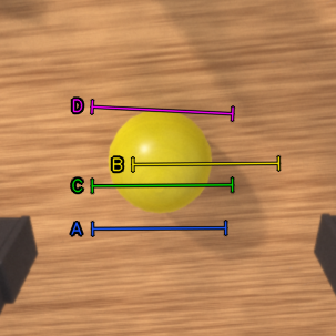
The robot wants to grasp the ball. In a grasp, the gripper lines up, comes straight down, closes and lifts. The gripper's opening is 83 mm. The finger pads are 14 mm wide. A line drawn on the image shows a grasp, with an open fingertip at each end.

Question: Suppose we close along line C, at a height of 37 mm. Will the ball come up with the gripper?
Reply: Yes
